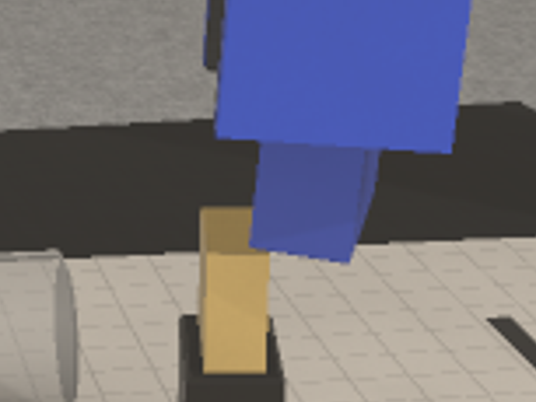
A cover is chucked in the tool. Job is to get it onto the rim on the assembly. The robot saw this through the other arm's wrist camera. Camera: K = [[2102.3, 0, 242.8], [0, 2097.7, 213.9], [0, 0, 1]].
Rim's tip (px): (234, 230)
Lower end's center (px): (313, 220)
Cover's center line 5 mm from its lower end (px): (319, 178)
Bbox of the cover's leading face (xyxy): [248, 178, 373, 265]
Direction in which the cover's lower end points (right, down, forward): [-0.10, 0.92, 0.38]
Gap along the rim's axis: 2.5 mm
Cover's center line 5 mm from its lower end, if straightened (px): (315, 177)
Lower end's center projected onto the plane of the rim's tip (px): (312, 241)
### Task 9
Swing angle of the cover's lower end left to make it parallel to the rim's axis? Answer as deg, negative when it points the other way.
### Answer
-4
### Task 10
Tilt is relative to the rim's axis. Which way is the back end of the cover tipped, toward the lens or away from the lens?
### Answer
Toward the lens
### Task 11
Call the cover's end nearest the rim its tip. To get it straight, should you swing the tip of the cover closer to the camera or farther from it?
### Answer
closer
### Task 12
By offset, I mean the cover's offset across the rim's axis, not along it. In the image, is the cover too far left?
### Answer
No
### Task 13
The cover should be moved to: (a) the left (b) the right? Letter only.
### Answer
a
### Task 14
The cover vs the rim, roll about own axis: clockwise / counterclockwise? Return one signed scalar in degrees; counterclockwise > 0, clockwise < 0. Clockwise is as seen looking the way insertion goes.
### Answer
-13
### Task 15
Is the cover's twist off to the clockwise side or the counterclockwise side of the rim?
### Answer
clockwise
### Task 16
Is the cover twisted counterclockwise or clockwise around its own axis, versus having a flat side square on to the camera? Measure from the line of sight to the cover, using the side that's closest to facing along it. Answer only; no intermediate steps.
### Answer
Clockwise
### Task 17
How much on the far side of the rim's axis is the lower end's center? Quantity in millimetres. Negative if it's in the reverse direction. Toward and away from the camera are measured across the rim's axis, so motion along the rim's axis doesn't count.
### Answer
-3.2
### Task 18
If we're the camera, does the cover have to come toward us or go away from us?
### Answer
away from us
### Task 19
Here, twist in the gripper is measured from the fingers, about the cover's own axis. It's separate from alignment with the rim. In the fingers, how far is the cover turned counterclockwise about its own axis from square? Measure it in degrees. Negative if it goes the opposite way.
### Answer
-13
